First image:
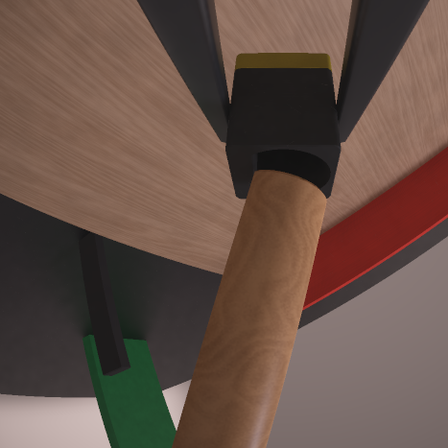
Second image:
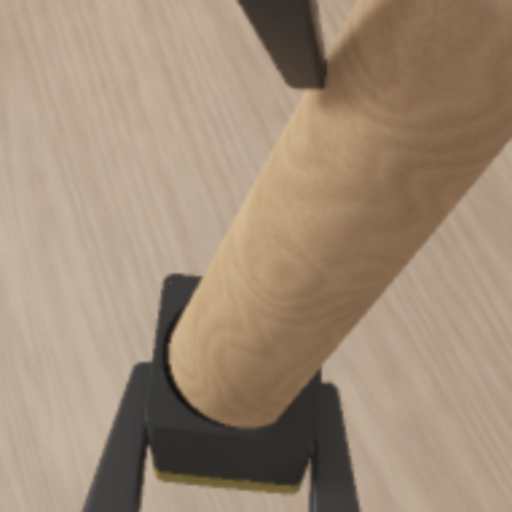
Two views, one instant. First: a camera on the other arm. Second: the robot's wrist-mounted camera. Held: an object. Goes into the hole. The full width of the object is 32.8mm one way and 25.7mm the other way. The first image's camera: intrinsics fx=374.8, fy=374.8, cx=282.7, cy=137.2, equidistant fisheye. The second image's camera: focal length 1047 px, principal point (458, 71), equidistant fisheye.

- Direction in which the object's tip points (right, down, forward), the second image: [-0.44, 0.62, 0.65]
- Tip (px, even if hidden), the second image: (237, 364)

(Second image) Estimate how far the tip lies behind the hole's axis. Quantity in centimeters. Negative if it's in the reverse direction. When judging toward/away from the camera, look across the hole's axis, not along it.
-0.6

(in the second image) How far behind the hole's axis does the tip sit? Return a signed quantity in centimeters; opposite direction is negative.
-0.6

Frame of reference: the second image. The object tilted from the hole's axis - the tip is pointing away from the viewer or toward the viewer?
Toward

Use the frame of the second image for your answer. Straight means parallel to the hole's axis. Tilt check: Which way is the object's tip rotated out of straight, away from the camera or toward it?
The tip is rotated 5° toward the camera.

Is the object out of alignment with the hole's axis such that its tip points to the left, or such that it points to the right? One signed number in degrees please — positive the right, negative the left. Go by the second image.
-14

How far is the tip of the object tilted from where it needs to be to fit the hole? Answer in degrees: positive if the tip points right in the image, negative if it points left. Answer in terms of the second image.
-14°
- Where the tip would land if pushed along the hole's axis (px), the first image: (283, 168)
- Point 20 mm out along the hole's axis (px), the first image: (283, 223)
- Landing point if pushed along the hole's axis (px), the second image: (235, 378)
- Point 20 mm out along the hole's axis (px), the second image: (240, 322)
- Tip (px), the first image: (283, 190)
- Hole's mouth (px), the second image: (237, 355)
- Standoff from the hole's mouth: 1.0 cm
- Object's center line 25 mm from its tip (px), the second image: (269, 316)
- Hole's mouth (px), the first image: (283, 176)

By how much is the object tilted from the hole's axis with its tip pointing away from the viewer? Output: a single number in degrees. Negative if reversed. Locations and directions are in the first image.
-5

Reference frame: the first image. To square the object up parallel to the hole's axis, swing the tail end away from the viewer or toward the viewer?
Toward

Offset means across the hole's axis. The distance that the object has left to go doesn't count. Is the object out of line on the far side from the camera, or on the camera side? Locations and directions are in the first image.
On the camera side, 6 mm.
